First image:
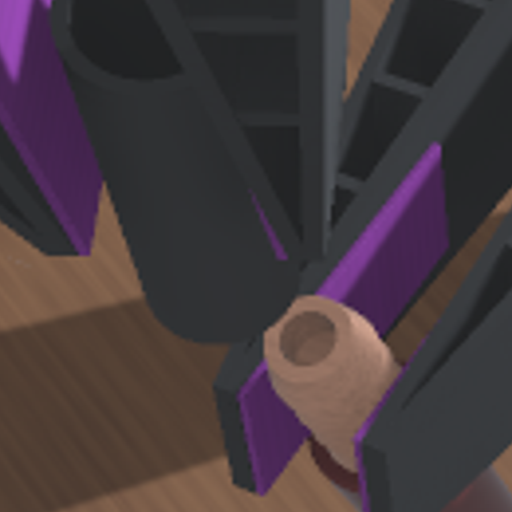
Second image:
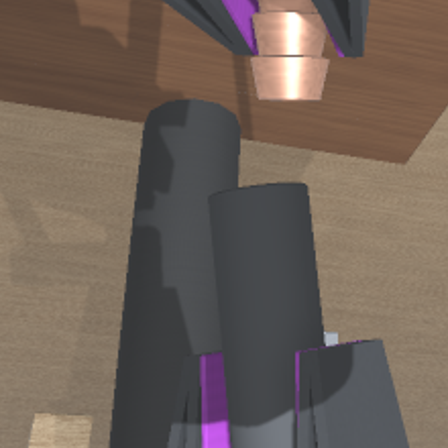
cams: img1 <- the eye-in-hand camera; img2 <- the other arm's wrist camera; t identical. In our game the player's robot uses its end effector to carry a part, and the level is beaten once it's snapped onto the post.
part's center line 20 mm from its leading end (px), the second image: (274, 346)
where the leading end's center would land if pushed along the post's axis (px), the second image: (260, 99)
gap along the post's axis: 11.7 mm
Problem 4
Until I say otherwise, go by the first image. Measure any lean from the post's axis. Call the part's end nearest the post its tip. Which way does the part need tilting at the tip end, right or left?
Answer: Right
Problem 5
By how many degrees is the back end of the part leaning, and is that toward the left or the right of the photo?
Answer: 11°, toward the right.
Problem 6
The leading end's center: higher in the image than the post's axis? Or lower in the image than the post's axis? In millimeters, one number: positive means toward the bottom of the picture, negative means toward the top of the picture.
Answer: -1.2
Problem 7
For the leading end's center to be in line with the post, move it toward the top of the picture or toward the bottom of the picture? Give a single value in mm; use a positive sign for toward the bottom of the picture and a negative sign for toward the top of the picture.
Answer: +1.2
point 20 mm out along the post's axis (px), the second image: (285, 254)
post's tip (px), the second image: (289, 99)
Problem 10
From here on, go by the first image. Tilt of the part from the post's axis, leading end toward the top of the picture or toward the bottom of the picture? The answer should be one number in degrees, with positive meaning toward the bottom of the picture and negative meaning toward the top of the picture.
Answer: +3
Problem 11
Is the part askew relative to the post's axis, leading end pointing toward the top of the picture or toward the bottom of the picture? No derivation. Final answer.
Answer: down
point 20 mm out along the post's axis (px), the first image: (233, 245)
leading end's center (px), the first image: (222, 274)
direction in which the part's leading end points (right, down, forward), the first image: [-0.06, 0.44, 0.90]
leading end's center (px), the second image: (258, 190)
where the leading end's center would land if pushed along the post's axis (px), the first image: (266, 327)
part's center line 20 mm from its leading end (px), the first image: (190, 156)
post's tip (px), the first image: (307, 338)
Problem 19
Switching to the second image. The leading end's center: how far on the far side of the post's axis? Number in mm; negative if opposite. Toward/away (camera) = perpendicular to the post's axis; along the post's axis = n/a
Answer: +1.4
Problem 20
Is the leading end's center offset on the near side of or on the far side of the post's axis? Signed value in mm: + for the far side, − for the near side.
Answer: +1.4
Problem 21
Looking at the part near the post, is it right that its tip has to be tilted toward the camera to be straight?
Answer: Yes
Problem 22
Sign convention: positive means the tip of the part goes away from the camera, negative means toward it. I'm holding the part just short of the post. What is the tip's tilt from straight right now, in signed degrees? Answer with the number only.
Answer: 9
